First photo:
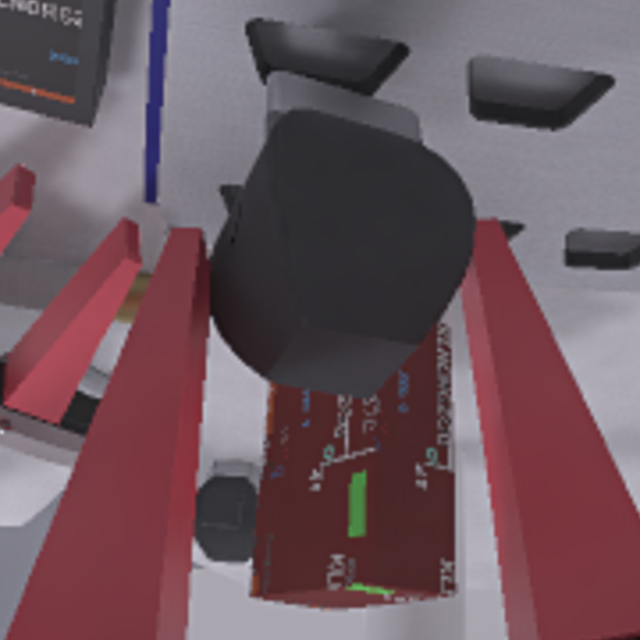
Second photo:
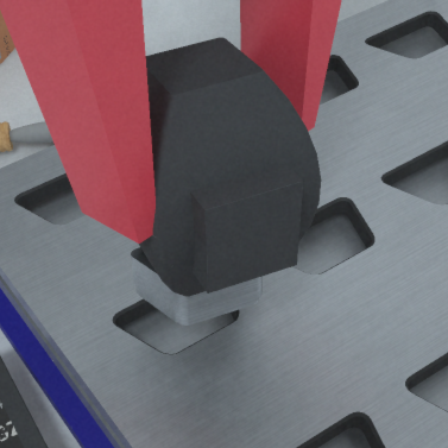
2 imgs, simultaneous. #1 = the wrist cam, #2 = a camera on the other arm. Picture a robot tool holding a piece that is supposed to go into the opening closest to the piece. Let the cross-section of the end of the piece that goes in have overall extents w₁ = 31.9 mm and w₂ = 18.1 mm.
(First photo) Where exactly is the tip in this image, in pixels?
(330, 120)
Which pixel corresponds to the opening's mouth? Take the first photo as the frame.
(321, 64)
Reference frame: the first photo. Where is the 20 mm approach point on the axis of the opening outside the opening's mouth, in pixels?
(316, 140)
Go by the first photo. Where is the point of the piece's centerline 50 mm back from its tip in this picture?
(337, 328)
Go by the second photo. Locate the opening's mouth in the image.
(184, 312)
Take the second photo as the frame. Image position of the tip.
(207, 293)
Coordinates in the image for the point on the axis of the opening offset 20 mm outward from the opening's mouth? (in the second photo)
(183, 257)
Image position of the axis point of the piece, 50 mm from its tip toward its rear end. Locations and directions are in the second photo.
(200, 98)
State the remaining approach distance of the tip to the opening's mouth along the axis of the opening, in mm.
10 mm
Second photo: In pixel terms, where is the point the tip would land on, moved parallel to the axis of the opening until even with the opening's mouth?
(206, 319)
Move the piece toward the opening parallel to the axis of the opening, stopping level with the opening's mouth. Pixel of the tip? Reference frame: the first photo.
(332, 84)
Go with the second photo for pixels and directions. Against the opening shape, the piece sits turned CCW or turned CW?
CW
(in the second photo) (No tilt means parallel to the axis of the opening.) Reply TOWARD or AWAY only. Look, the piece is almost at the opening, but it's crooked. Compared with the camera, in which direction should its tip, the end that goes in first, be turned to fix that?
AWAY
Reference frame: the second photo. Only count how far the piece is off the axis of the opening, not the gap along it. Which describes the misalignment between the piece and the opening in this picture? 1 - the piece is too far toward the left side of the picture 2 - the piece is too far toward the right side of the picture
2
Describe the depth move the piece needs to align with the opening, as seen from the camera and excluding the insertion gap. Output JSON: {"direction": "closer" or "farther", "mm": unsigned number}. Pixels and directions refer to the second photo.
{"direction": "farther", "mm": 2}
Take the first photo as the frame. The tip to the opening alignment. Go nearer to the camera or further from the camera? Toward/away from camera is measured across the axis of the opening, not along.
nearer
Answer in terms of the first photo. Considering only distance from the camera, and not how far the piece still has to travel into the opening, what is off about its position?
It is too far from the camera
